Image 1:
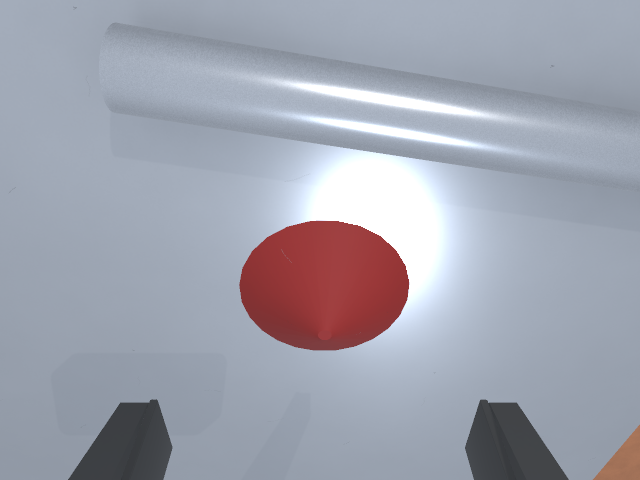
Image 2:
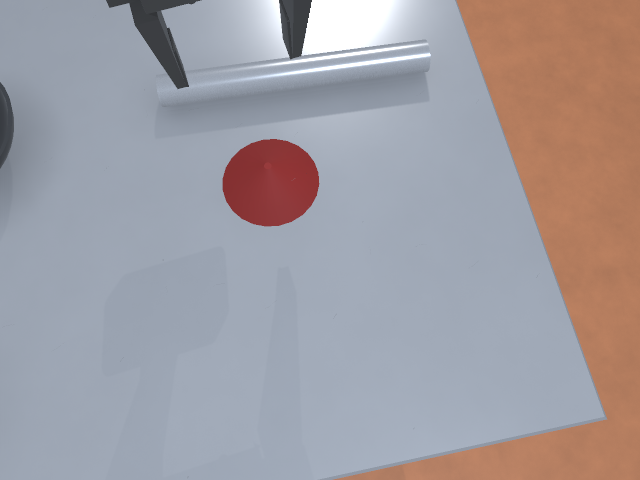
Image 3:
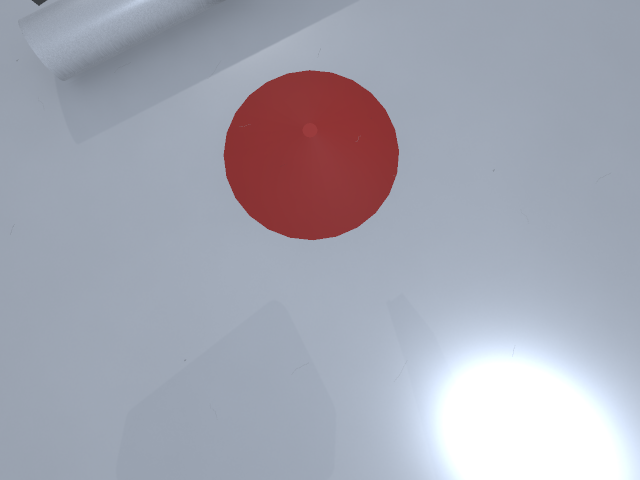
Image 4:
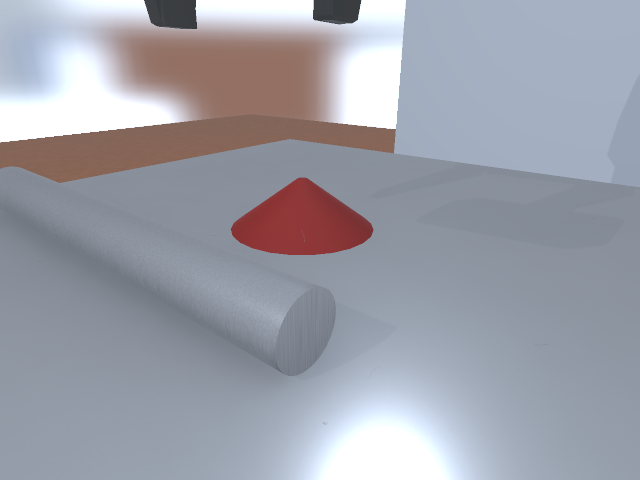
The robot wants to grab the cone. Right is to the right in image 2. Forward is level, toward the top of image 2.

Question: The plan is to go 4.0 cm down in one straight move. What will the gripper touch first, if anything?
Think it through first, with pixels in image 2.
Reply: Path of the gripper's tip: (236, 62) to (244, 98)
Height above the table: 9.3 cm to 5.4 cm
Nothing is in the way.
Answer: Nothing
